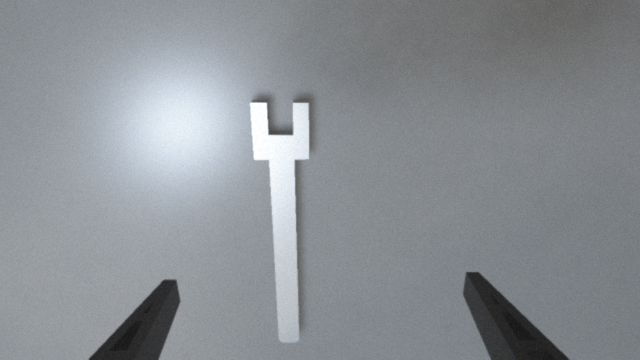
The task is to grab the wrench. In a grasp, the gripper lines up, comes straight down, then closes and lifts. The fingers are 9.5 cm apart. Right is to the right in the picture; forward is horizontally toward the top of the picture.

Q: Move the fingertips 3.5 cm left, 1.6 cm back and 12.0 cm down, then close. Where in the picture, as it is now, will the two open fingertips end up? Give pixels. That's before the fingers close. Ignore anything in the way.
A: (180, 183) and (339, 179)

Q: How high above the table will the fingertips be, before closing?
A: 1.9 cm

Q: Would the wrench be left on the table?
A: Yes.
